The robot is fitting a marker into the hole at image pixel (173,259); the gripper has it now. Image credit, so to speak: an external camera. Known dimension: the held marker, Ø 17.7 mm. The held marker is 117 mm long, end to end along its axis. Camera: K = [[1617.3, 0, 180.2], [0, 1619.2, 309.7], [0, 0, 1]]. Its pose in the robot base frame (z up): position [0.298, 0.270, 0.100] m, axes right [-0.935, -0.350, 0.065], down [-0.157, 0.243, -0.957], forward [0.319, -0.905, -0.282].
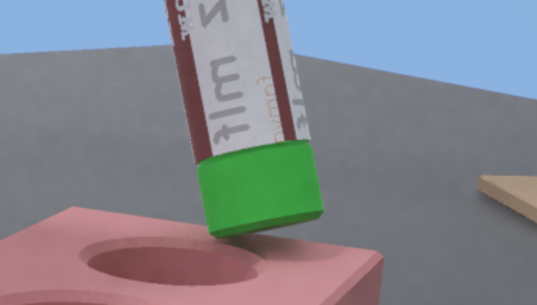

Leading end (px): (267, 228)
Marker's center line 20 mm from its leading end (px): (242, 97)
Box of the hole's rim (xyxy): [87, 238, 258, 283]
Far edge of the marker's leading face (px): (269, 230)
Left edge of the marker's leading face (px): (216, 238)
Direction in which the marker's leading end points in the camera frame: [0.19, 0.98, 0.00]
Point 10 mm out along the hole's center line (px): (177, 192)
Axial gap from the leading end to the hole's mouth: 3 mm
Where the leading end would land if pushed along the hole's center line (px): (266, 248)
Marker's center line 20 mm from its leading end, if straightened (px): (278, 96)
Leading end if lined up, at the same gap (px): (174, 239)
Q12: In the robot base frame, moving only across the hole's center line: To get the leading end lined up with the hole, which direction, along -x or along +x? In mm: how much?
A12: 9 mm +x
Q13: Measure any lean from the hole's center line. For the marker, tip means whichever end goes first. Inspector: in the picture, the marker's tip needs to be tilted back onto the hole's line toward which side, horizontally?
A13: Left
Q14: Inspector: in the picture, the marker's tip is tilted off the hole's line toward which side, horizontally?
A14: Right
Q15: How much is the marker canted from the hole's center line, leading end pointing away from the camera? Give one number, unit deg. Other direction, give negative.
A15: -16
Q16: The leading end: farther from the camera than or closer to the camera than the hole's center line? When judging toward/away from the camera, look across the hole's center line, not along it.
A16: Farther
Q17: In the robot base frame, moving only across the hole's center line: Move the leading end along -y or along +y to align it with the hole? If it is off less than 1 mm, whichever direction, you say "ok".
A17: +y
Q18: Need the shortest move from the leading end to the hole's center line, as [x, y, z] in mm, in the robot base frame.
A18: [9.5, 14.5, 0.0]
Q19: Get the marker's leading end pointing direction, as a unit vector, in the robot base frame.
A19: [-0.33, 0.17, -0.93]
